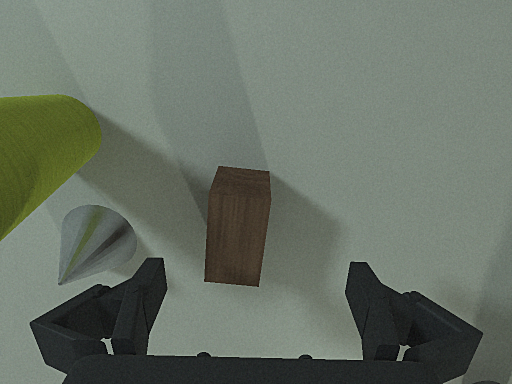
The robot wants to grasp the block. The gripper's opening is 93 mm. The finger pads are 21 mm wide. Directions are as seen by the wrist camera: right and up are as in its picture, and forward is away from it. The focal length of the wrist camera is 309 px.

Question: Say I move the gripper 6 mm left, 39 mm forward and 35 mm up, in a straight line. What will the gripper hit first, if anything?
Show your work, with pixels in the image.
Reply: Path of the gripper's tip: (256, 276) to (247, 205)
Height above the table: 74 mm to 25 mm
Nothing is in the way.
Answer: Nothing

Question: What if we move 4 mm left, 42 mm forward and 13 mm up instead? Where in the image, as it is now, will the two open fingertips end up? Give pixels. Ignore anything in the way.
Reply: (177, 236) and (321, 239)

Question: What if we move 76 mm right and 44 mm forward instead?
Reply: (301, 256) and (443, 259)

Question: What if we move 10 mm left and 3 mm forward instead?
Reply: (149, 272) and (327, 276)

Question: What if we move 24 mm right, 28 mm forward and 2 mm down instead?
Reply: (218, 264) and (373, 268)

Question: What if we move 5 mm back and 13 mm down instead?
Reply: (162, 302) and (350, 306)

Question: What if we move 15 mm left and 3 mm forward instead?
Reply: (137, 272) and (316, 276)

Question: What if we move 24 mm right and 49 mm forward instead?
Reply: (222, 254) and (361, 257)

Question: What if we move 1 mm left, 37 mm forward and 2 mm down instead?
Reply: (181, 261) and (328, 264)
